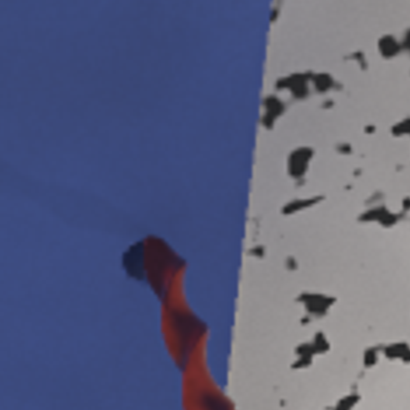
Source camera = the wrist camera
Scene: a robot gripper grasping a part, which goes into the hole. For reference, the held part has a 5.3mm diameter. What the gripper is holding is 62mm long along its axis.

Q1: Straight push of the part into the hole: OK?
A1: Not yet. Swing the part's rear end 2.3° left, pivoting on its leading end. Shift the part 1.9 mm left and 2.8 mm away from the camera. Then push it straight in.
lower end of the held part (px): (160, 248)
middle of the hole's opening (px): (147, 262)
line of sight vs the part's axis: 33.7°
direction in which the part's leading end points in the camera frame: [-0.10, -0.41, 0.91]
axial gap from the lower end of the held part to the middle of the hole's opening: 1.8 mm
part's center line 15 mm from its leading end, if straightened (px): (176, 320)
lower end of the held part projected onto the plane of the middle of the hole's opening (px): (158, 240)
